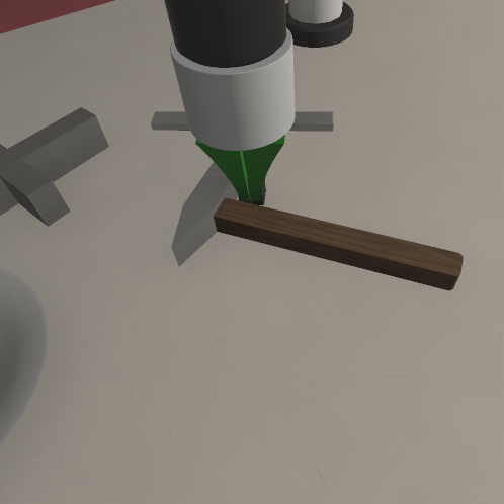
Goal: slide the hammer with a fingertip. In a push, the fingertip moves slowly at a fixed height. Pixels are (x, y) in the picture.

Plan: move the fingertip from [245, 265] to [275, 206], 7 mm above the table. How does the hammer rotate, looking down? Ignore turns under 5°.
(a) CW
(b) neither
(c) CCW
c

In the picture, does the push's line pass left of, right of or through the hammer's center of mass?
Right of it
